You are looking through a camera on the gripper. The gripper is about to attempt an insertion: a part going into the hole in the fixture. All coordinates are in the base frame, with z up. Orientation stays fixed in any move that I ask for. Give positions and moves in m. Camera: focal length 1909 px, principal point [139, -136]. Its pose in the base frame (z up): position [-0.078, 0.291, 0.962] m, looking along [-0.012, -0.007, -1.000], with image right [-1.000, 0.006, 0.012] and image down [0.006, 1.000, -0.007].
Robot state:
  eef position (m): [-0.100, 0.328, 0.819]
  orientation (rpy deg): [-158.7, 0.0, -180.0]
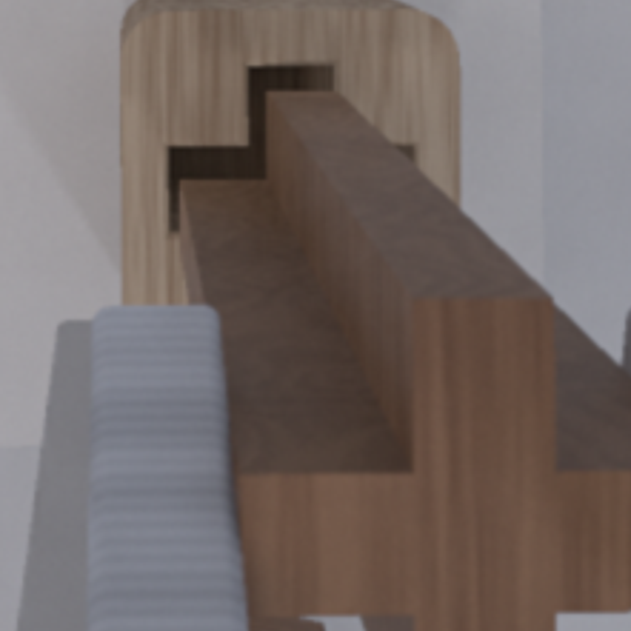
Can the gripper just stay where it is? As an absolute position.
[-0.100, 0.328, 0.819]
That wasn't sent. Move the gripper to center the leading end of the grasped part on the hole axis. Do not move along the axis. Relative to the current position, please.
[0.000, 0.000, 0.000]
